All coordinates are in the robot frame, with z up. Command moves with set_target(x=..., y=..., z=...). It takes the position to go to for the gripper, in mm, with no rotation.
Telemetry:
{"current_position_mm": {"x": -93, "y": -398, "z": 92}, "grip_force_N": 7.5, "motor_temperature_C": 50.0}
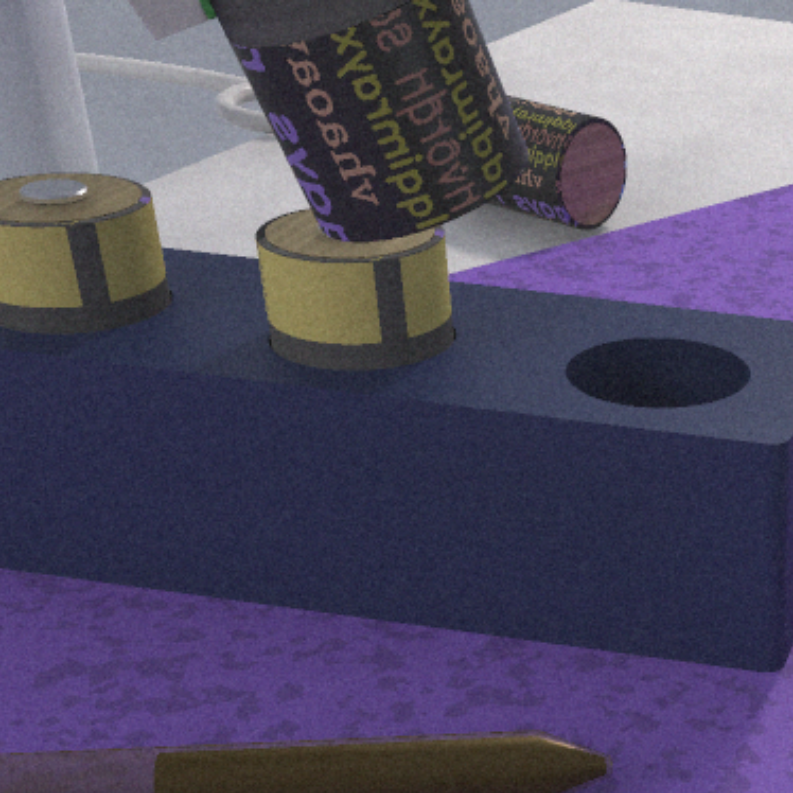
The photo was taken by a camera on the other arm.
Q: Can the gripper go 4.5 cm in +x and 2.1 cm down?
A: set_target(x=-48, y=-398, z=71)

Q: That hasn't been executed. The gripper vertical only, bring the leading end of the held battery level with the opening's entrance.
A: set_target(x=-93, y=-398, z=58)
